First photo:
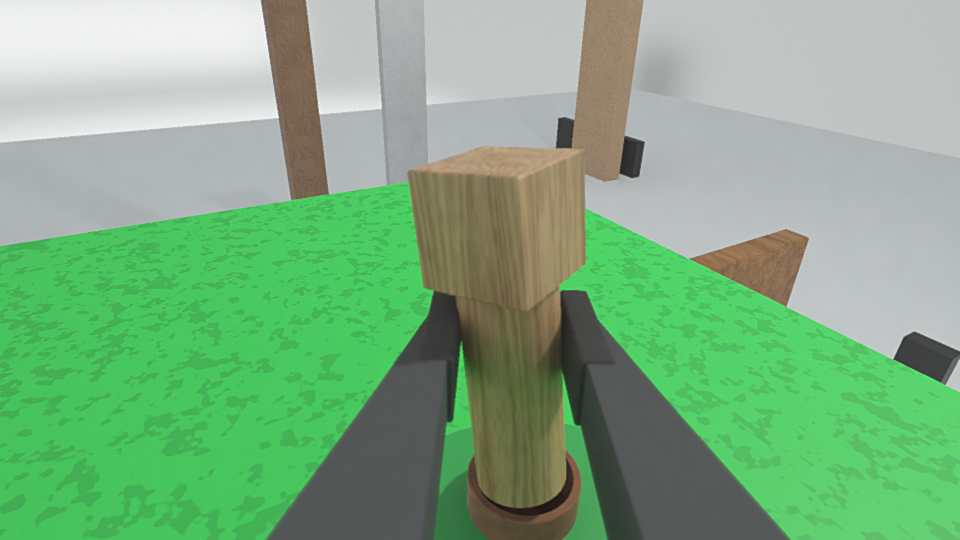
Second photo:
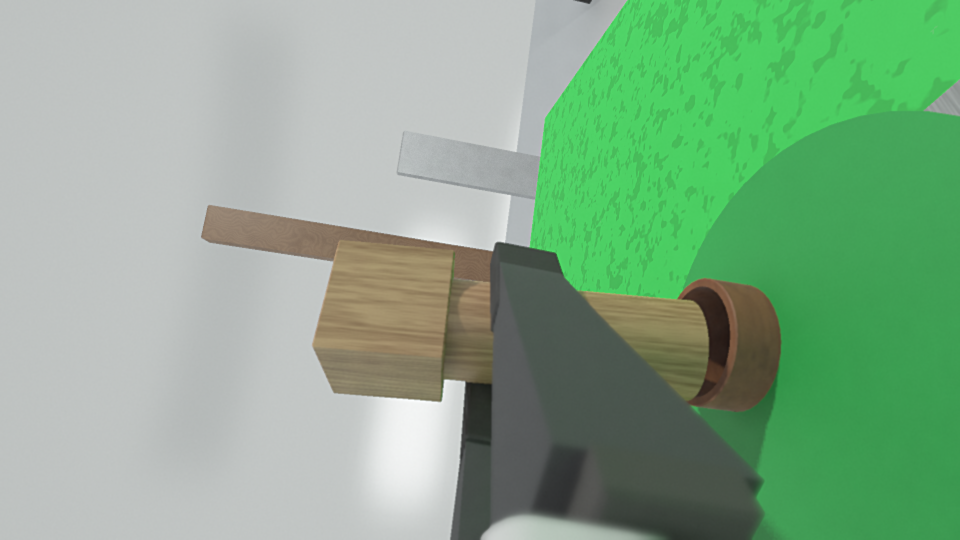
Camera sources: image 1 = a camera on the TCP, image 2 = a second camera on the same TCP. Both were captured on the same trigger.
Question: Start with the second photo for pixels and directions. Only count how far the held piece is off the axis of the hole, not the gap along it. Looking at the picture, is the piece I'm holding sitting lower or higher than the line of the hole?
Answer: lower

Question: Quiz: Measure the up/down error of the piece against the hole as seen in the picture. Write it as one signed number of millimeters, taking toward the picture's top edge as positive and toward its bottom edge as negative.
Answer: -3.0 mm

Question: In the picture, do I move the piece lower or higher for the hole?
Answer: Move it higher in the picture.

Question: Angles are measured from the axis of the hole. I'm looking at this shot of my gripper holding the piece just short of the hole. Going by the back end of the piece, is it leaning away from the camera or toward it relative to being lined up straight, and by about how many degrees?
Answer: Away from the camera, 8°

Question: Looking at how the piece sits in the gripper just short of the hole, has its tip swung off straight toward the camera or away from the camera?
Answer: Its tip has swung 8° toward the camera.

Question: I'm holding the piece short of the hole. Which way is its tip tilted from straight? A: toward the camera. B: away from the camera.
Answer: A

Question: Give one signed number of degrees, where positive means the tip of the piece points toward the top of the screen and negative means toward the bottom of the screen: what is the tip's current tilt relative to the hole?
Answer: 3

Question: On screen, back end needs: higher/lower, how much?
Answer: Higher, 3°

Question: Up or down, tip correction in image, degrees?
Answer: Down 3°

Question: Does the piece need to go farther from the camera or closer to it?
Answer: Farther from the camera, by 2.8 mm.

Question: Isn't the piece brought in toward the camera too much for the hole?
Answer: Yes

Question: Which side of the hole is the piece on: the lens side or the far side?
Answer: the lens side
